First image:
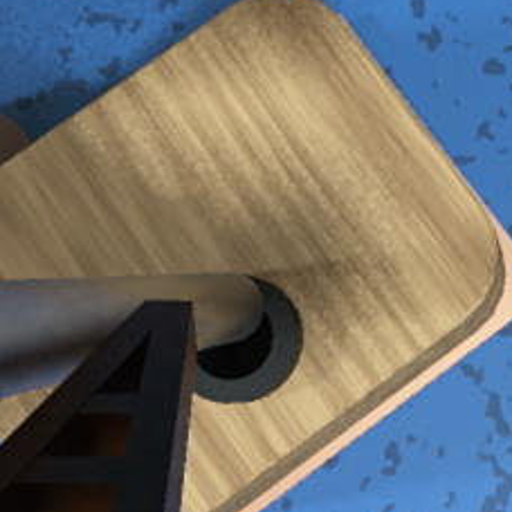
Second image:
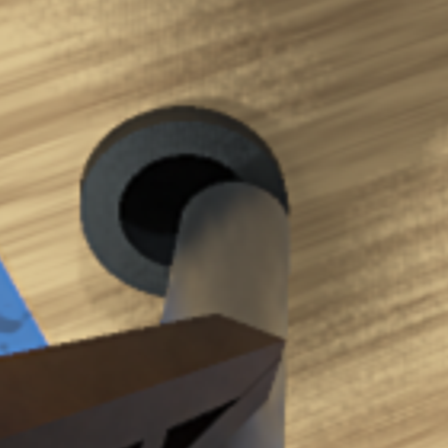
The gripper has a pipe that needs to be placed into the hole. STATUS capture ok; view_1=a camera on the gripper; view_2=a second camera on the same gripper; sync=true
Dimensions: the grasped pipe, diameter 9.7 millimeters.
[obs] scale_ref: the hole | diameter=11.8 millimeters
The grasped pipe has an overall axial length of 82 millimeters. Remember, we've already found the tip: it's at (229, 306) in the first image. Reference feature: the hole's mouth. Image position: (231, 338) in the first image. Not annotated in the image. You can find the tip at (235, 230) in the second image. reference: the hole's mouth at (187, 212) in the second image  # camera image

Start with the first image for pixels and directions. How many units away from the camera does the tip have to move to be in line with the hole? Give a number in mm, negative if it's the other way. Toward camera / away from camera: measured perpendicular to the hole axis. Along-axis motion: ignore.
-0.8
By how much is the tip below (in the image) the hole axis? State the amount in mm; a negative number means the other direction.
-4.2
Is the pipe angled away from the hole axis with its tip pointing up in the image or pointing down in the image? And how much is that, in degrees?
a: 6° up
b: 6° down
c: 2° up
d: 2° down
a
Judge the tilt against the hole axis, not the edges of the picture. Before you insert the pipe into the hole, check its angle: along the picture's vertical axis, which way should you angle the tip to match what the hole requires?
Down
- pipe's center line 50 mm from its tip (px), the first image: (67, 329)
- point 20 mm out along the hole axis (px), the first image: (184, 331)
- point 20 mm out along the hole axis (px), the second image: (198, 303)
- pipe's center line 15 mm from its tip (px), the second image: (228, 292)
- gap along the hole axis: 1.9 mm
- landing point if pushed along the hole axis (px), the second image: (234, 222)
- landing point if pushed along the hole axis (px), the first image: (233, 307)
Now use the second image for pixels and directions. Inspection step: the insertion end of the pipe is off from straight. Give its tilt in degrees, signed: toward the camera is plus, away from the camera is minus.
-3°
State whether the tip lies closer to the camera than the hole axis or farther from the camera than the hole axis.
farther
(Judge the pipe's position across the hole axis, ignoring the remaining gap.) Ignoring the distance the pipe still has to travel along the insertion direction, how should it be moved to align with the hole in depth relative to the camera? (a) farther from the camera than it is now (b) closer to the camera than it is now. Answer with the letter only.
b
